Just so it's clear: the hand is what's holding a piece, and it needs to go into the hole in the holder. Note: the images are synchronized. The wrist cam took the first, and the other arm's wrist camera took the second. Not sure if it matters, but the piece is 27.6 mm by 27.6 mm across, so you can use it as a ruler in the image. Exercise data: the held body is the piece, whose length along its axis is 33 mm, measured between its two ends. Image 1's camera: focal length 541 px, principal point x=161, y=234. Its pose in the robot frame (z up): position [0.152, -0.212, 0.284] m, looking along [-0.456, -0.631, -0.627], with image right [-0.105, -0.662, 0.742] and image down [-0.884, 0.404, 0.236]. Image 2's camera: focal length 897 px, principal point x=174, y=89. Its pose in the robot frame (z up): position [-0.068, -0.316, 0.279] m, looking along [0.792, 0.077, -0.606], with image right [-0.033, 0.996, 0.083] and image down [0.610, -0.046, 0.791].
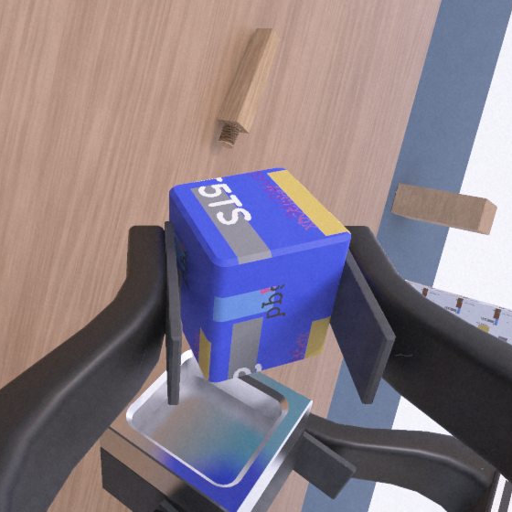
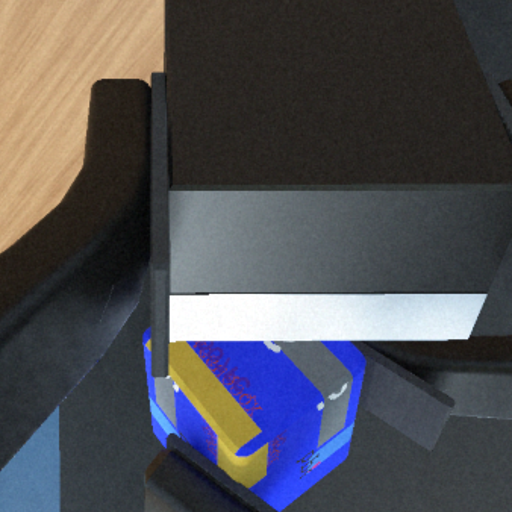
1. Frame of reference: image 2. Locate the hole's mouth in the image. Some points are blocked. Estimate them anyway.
x=298, y=223
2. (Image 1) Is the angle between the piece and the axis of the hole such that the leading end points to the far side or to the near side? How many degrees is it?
far side, 3 degrees
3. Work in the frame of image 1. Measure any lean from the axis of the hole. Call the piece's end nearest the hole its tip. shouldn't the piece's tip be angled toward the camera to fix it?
yes
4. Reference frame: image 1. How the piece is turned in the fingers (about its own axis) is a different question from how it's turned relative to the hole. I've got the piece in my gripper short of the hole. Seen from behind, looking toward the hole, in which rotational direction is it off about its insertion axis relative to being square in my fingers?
Counter-clockwise
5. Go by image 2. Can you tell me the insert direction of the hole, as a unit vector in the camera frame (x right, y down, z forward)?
[0.02, -0.74, -0.67]
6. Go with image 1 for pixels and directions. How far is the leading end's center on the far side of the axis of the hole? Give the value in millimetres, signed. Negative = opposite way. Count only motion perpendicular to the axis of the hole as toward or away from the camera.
+3.0
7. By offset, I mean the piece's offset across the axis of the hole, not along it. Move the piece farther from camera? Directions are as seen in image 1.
No
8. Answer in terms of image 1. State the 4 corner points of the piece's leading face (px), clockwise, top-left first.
x=170, y=300, x=266, y=279, x=320, y=353, x=210, y=383
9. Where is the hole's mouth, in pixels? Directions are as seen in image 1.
x=208, y=409
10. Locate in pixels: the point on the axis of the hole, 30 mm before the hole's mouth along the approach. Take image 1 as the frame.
x=218, y=323
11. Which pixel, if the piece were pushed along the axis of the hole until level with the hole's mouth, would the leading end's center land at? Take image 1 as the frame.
x=229, y=403
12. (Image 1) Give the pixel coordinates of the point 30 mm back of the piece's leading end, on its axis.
x=253, y=219
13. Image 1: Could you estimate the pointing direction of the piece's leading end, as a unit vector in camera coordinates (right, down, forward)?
[0.01, 0.80, 0.60]
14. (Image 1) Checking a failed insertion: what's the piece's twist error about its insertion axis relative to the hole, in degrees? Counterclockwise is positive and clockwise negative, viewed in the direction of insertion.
-35°
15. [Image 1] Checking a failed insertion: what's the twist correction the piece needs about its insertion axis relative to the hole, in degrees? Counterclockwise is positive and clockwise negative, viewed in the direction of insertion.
35°
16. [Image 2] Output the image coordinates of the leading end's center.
x=252, y=346
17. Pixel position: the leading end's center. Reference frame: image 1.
x=241, y=325
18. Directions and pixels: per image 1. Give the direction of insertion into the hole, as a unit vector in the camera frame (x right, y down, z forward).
[-0.03, 0.83, 0.56]
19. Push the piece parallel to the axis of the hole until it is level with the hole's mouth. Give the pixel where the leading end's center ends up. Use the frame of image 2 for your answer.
x=267, y=241
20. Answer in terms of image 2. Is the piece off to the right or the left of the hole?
It's off to the left.
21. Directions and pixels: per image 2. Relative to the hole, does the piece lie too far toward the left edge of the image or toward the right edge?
It lies too far toward the left edge.
